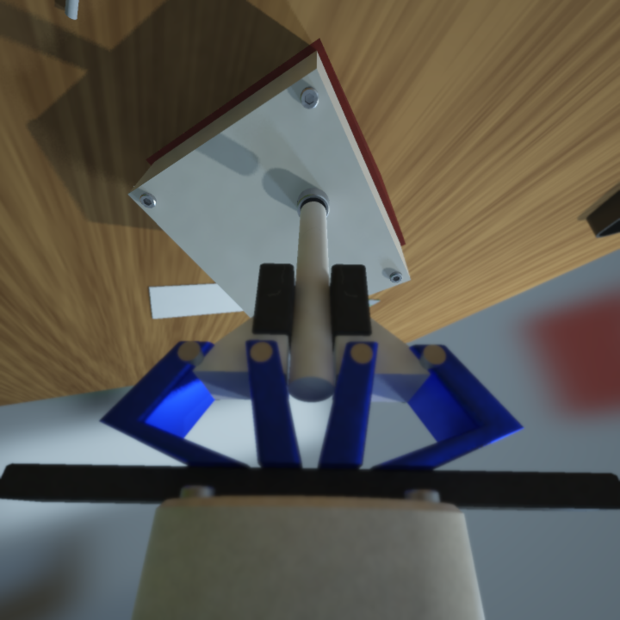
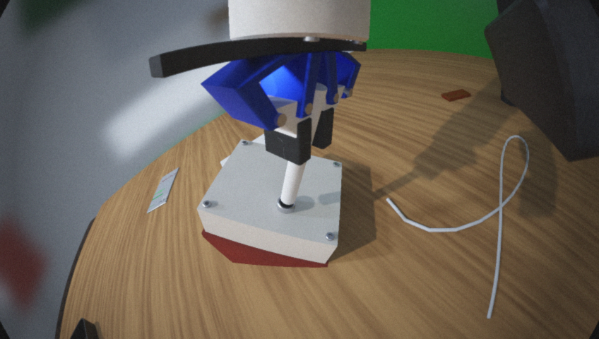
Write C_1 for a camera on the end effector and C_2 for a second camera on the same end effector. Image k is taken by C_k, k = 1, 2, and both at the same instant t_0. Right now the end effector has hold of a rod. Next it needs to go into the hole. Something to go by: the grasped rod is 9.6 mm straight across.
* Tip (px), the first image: [313, 213]
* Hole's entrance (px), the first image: [313, 209]
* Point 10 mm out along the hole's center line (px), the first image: [312, 224]
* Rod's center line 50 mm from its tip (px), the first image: [312, 305]
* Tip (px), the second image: [288, 198]
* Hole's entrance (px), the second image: [286, 201]
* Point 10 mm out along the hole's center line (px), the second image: [288, 192]
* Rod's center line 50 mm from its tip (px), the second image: [303, 135]
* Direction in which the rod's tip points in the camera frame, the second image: [-0.19, 0.70, 0.69]
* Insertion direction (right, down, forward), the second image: [-0.16, 0.72, 0.67]
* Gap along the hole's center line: 4.2 mm
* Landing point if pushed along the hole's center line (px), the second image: [287, 202]
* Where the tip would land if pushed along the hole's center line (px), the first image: [313, 208]
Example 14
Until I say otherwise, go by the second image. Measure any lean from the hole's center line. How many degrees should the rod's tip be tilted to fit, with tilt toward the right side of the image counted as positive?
1.9°
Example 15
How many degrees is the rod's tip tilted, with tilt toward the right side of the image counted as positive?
-1.9°
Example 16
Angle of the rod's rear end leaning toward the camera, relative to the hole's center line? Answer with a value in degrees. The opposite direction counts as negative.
1.2
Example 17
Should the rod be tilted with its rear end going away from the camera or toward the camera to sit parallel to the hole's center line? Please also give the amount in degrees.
Away, 1.2°
